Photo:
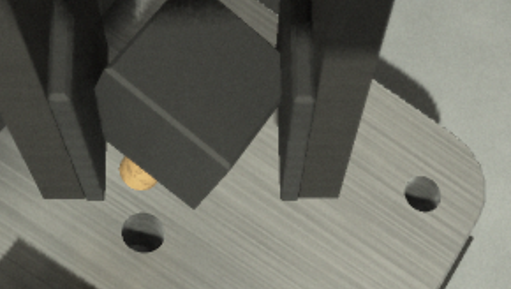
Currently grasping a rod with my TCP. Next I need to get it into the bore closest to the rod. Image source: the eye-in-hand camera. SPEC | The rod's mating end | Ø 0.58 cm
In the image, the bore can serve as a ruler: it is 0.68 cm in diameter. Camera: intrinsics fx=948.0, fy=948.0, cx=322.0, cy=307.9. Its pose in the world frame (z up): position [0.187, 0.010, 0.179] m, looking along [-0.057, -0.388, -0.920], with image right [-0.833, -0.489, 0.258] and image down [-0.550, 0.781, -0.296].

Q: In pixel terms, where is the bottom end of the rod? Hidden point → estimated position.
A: (138, 173)
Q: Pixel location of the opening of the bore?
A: (143, 232)
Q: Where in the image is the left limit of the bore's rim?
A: (121, 227)
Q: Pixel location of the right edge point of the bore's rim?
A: (164, 237)
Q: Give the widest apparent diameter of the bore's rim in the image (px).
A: 44 px
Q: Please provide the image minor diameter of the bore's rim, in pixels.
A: 40 px
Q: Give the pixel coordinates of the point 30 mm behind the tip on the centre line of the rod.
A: (204, 77)
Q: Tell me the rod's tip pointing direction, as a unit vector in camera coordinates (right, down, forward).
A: [-0.43, 0.25, 0.87]
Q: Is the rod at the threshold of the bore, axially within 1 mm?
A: no
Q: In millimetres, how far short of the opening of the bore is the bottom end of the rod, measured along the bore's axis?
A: 12.0 mm
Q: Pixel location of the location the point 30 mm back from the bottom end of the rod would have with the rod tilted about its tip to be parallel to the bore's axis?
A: (158, 62)
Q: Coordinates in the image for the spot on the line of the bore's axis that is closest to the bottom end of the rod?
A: (150, 201)
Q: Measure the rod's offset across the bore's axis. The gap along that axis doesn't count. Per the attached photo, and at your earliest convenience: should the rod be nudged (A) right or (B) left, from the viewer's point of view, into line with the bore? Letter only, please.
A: A
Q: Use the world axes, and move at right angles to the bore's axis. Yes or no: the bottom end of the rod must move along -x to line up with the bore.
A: yes
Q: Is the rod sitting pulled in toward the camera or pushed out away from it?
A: Pushed out away from the camera, 4.0 mm.
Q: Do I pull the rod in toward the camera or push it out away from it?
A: Pull it in toward the camera, 4.0 mm.
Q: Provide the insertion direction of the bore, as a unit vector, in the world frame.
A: [0.00, 0.00, -1.00]
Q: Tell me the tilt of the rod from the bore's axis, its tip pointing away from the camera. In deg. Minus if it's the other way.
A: 0
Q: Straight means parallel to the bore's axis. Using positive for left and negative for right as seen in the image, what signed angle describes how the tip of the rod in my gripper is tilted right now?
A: 11°
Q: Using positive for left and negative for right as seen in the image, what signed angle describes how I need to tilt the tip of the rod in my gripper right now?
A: -11°
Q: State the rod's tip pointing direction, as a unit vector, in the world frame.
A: [0.17, 0.07, -0.98]
